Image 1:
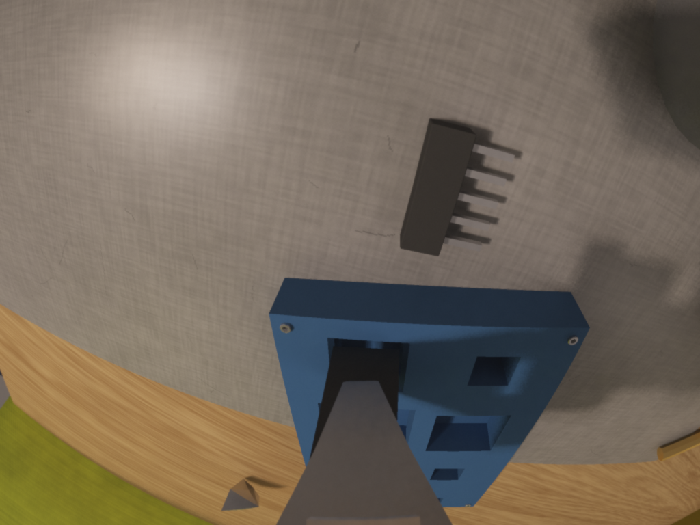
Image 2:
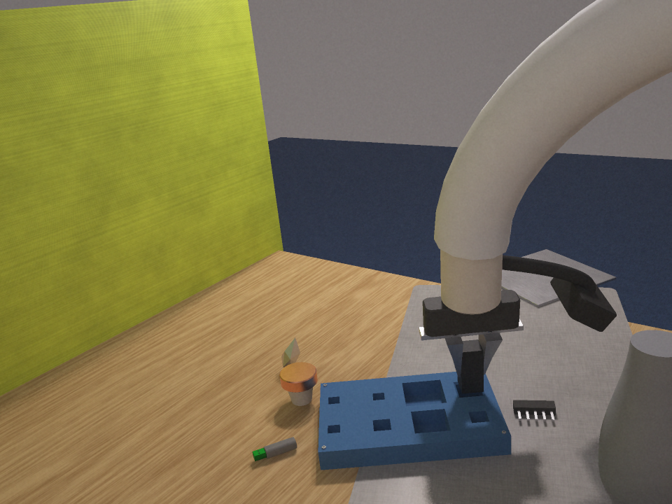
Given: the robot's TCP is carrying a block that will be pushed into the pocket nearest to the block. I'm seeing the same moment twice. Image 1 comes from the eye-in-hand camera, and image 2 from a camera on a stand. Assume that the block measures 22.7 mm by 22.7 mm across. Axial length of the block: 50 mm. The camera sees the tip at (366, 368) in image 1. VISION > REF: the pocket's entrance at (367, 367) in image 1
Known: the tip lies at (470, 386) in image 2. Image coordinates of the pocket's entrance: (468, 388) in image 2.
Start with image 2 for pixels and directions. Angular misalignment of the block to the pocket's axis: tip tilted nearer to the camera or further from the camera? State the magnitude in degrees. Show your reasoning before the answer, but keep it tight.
If it were straight, the block would be seen about 55° from end-on
It's seen about 55° from end-on
Its tail end leans 55 - 55 = 0°
=> 0°
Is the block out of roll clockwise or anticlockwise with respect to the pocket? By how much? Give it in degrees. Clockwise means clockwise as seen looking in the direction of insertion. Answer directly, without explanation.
anticlockwise, 1°
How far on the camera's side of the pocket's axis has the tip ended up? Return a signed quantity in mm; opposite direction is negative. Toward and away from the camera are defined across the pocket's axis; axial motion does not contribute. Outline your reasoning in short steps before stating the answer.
Image 2: tip at (470, 386), pocket at (468, 388)
Image 1: tip at (366, 368), pocket at (367, 367)
Let g be the gap along the axis, d the offset away from image 2's camera, and s the offset to the right in image 2
s ≈ 1.7 mm
In image 2 it looks 2.0 mm out along the axis: 0.82 g + 0.57 d = 2.0
In image 1 it looks -0.4 mm across the axis (right is positive): -0.99 d + 0.14 s = -0.4
Solving: g = 2.0 mm, d = 0.6 mm
=> -0.6
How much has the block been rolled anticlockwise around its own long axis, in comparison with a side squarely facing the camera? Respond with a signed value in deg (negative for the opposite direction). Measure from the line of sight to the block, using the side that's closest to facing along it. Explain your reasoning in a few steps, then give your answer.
Across its tip, its midline runs from (460, 387) to (480, 385)
Square to the camera, that would run from (460, 386) to (481, 387)
So it's rolled about 12° anticlockwise
=> 12
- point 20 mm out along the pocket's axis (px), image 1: (362, 412)
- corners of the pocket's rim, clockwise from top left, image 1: (333, 342), (403, 346), (398, 389), (336, 384)
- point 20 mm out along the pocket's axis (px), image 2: (468, 372)
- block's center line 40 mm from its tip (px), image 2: (469, 354)
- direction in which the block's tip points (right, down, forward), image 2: [0.10, 0.92, 0.37]
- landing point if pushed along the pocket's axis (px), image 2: (470, 388)
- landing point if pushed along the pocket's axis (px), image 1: (366, 364)
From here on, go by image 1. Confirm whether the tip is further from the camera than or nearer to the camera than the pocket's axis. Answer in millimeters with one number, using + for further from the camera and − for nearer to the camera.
-1.7
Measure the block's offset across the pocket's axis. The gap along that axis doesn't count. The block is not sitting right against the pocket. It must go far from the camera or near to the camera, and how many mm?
Far from the camera, by 1.7 mm.
